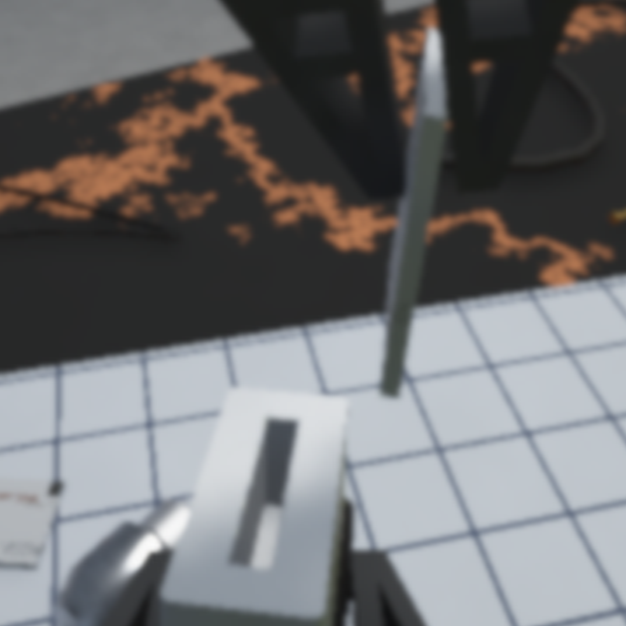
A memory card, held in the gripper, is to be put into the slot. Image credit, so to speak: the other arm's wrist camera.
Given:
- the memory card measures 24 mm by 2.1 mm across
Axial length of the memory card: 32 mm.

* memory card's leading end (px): [394, 325]
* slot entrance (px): [268, 482]
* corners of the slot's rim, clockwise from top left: [266, 415], [299, 418], [270, 567], [229, 562]
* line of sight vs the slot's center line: 54°
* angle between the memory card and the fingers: 22°
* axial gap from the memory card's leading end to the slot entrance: 18.3 mm
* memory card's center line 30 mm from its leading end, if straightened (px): [405, 68]
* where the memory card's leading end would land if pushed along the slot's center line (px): [388, 470]
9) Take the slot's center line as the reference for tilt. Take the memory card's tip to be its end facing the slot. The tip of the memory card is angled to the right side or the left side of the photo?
It is angled to the left side.
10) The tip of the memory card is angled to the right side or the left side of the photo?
It is angled to the left side.
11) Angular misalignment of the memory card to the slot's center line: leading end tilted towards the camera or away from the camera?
away
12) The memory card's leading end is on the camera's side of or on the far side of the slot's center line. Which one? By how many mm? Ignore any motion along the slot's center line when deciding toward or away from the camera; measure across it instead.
far side, 3.5 mm
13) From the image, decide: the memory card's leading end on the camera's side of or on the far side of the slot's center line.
far side
